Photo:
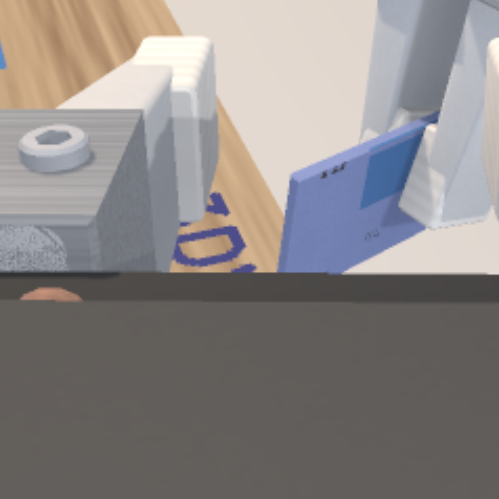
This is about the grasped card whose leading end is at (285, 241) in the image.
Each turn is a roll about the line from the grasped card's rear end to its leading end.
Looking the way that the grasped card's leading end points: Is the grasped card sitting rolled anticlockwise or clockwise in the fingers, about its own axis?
anticlockwise

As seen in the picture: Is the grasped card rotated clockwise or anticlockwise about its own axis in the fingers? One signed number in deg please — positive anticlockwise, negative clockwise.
-4.9

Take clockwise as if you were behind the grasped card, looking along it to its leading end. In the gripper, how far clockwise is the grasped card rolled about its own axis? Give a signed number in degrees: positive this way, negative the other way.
-4.9

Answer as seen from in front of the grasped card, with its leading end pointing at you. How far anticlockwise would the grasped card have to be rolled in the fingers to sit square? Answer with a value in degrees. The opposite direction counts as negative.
+4.9
